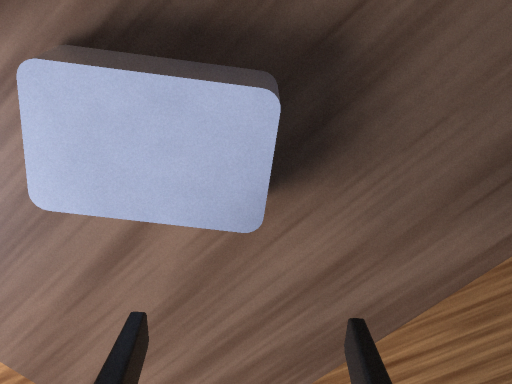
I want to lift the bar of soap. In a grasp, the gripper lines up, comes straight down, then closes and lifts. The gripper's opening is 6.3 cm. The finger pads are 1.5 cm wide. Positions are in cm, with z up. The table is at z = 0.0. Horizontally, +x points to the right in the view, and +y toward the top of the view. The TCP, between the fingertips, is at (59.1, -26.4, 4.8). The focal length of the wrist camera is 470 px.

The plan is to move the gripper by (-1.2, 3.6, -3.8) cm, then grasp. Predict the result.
A finger hits the bar of soap on the way in.

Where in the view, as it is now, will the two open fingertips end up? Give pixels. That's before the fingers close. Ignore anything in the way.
(125, 174) and (302, 179)

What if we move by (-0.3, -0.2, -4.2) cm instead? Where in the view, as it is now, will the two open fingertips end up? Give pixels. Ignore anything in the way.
(163, 256) and (321, 260)
